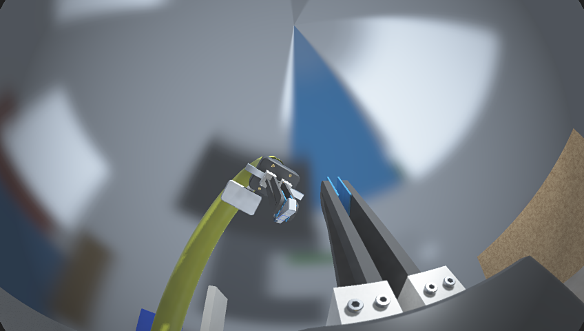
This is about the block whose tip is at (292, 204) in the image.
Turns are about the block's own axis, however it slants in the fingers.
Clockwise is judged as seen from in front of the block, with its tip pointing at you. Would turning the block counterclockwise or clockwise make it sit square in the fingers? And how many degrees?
12.7 degrees clockwise

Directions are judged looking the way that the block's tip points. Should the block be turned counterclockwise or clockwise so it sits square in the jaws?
Counterclockwise
